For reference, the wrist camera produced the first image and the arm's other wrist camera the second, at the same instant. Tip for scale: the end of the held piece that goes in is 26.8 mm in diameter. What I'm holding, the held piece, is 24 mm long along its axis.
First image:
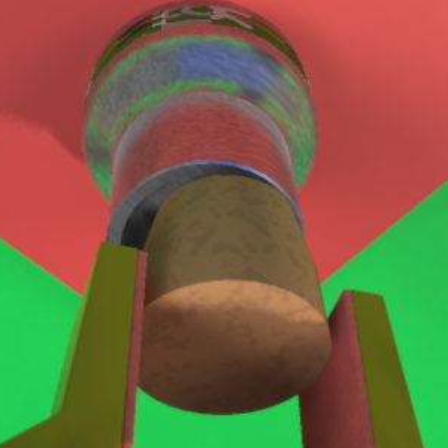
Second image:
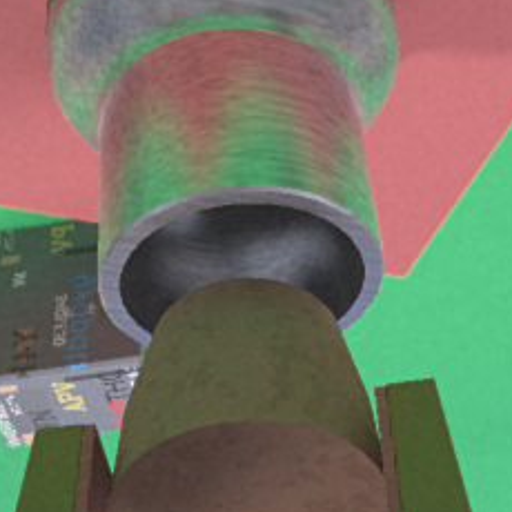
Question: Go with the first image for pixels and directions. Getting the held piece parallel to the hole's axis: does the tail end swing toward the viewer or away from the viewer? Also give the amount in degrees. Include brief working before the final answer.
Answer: Leading end at (225, 227)
20 mm back along its center line: (227, 329)
If it were straight, that would be at (231, 309)
The difference has a component of 21.3 px away from the viewer
At about 5.76 px/mm, that's 21.3 / 5.76 = 3.7 mm
Its tail end leans asin(3.7 / 20) = 11° that way, so its leading end points toward the viewer
Answer: Toward, 11 degrees
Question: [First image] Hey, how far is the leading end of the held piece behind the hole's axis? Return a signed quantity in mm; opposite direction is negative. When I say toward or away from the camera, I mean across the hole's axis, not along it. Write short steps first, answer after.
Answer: The first image: leading end at (225, 227), hole at (207, 248)
The second image: leading end at (247, 348), hole at (243, 284)
Let g be the gap along the axis, d the offset away from the first image's camera, and s the offset to the right in the first image
s ≈ 3.1 mm
In the first image it looks -2.9 mm out along the axis: 0.57 g + 0.82 d - 0.01 s = -2.9
In the second image it looks 7.4 mm out along the axis: 0.79 g - 0.56 d + 0.26 s = 7.4
Solving: g = 3.9 mm, d = -6.2 mm
Answer: -6.2
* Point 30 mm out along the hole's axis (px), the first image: (213, 376)
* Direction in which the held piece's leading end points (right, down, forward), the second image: [-0.08, -0.62, 0.78]
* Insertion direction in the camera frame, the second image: [-0.12, -0.75, 0.65]
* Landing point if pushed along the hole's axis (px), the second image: (245, 321)
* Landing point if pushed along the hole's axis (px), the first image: (224, 214)
